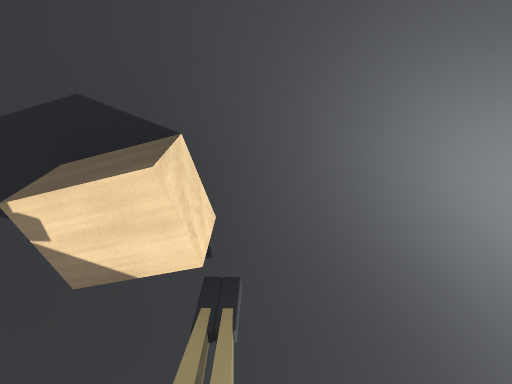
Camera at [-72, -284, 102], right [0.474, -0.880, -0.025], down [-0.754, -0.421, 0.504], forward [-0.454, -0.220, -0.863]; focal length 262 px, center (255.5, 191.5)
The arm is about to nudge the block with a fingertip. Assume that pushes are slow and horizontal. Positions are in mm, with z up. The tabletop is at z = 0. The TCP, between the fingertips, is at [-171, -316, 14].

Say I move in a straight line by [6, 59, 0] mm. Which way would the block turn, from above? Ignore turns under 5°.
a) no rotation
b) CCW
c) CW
c
